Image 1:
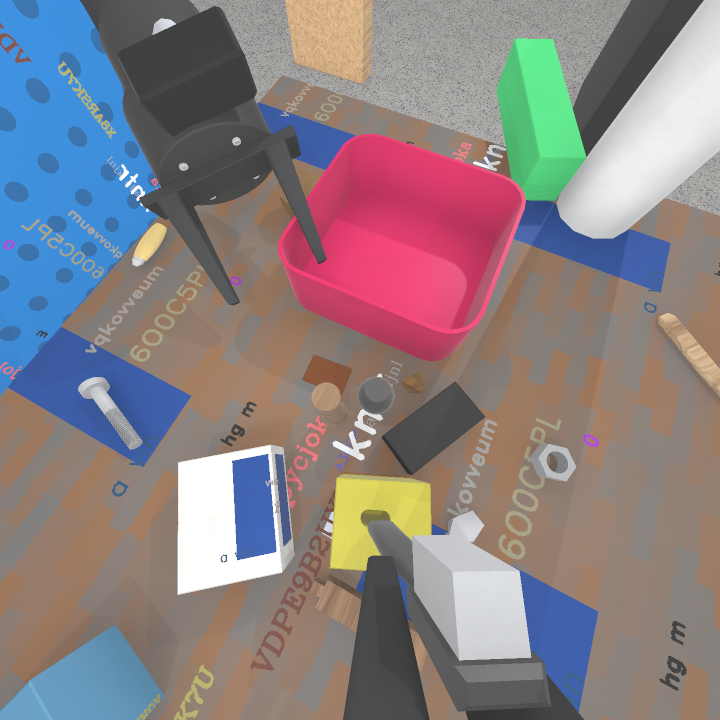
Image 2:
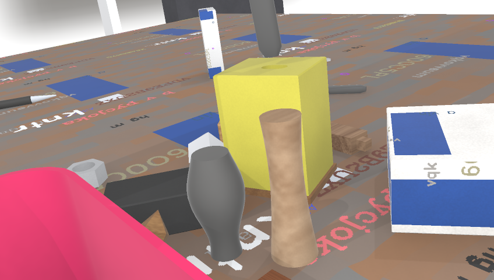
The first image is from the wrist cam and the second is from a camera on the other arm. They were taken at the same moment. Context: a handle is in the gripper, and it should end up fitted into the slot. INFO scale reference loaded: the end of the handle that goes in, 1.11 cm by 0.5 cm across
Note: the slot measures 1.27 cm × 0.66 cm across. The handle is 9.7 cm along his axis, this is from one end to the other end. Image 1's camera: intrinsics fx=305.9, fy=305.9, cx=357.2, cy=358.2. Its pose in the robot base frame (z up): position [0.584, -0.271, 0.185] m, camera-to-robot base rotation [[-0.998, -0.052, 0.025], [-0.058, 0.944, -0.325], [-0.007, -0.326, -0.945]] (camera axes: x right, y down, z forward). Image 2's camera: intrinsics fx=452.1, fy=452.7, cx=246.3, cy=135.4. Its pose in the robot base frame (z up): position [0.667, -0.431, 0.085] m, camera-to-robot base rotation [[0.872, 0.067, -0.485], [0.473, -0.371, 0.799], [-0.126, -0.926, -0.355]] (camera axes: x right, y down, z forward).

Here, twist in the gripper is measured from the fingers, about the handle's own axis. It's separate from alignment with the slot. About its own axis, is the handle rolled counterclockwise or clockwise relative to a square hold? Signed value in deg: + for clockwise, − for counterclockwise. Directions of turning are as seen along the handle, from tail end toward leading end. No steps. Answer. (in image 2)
0

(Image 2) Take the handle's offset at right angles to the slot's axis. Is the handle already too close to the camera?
No
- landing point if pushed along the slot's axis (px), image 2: (272, 65)
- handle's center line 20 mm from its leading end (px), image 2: (263, 11)
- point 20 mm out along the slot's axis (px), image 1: (378, 527)
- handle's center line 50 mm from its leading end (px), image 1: (408, 563)

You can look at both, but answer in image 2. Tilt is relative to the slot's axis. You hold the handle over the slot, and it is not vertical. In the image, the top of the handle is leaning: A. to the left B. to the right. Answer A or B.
A

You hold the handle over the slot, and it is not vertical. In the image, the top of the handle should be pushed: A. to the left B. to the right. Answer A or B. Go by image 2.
B
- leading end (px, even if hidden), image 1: (379, 525)

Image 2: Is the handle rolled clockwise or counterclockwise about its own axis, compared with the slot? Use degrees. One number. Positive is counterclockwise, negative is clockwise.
+3

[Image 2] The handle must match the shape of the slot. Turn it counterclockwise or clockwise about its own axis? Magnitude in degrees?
clockwise, 3°
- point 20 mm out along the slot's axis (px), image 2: (269, 22)
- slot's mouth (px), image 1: (375, 518)
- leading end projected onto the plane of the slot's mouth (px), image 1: (379, 523)
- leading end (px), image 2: (271, 56)

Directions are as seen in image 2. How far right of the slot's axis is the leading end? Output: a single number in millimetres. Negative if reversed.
-0.6
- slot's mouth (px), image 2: (274, 66)

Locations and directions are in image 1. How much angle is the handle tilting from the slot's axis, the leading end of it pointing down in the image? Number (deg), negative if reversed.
0
